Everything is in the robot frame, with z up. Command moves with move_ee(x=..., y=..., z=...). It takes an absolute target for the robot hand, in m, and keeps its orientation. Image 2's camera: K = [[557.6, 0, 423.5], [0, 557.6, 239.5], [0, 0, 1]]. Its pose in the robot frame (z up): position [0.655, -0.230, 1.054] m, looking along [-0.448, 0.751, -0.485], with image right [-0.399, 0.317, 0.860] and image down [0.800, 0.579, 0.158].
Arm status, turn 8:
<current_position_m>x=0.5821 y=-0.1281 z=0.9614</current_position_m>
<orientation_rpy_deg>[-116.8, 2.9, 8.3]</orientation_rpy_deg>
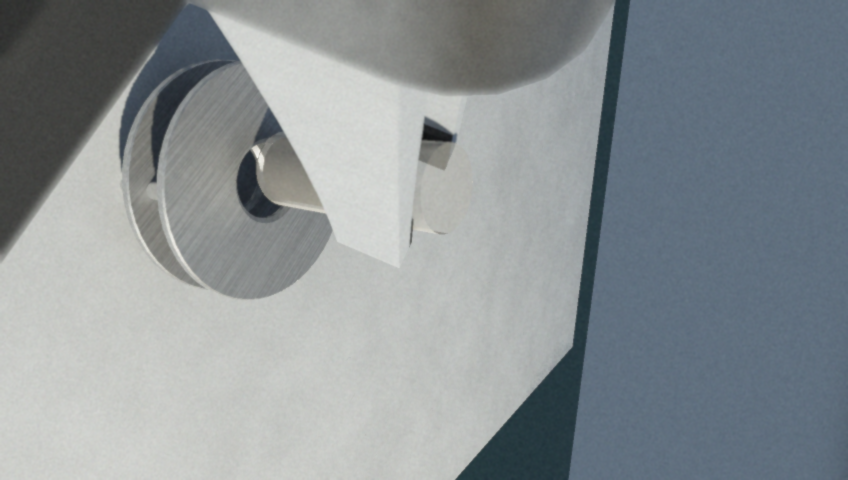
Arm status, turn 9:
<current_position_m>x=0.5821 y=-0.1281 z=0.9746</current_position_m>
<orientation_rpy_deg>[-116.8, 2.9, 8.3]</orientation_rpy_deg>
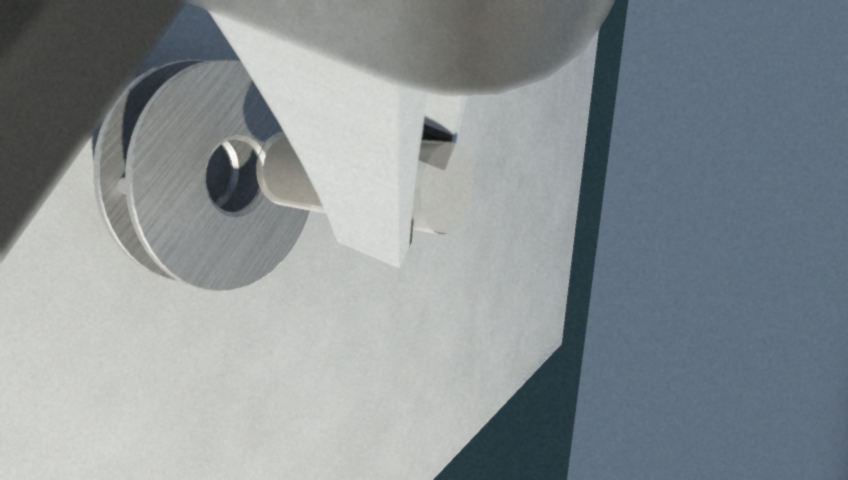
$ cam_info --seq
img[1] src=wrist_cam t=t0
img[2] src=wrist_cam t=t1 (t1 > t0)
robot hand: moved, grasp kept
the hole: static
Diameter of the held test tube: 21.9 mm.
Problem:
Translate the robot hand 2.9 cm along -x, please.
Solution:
move_ee(x=0.5531, y=-0.1281, z=0.9746)
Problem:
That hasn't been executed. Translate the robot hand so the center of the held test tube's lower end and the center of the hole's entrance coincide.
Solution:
move_ee(x=0.5861, y=-0.1260, z=0.9564)
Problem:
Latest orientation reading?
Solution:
[-116.8, 2.9, 8.3]
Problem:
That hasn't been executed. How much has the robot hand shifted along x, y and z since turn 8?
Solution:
x=0.0000 y=0.0000 z=0.0132
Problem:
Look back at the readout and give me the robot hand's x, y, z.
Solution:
x=0.5821 y=-0.1281 z=0.9746
